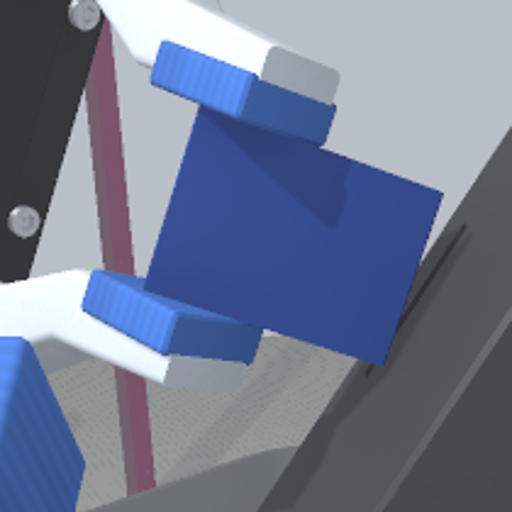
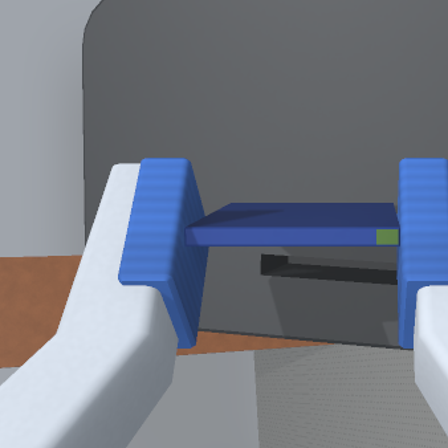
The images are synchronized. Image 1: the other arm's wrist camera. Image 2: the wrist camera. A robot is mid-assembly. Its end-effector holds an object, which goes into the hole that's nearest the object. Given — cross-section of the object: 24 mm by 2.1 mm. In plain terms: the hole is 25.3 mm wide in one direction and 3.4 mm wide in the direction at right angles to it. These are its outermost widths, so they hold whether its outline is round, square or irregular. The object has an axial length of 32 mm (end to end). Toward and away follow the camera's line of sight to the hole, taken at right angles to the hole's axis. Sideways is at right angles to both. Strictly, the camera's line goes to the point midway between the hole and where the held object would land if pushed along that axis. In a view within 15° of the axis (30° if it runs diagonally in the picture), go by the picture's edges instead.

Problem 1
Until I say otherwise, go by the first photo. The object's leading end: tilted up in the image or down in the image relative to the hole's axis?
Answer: Up
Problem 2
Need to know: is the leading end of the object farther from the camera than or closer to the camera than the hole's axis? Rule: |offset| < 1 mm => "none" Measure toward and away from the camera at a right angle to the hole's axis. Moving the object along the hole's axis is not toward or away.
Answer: Closer
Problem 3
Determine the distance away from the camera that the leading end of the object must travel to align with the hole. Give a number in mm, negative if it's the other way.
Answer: 10
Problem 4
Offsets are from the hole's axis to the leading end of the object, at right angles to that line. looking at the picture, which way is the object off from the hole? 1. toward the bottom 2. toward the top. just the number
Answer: 2
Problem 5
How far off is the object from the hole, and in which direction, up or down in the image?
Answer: 2 mm up
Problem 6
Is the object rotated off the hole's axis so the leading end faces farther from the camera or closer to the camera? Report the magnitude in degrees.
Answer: Closer, 1°
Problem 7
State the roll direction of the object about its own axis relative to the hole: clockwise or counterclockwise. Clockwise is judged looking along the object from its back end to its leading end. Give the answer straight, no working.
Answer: Counterclockwise
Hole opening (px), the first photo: (414, 301)
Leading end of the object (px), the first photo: (412, 280)
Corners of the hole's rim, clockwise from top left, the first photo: (463, 223), (467, 226), (366, 379), (364, 373)
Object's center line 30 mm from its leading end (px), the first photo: (186, 202)
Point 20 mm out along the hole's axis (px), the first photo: (290, 221)
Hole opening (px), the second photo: (338, 269)
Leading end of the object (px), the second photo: (312, 209)
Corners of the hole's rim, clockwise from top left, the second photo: (260, 253), (419, 264), (419, 286), (260, 275)
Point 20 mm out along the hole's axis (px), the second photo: (295, 293)
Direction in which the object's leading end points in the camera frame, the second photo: [0.00, -0.13, 0.99]
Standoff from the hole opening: 4 mm
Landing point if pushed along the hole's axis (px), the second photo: (320, 207)
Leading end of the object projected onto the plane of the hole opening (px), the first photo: (437, 295)
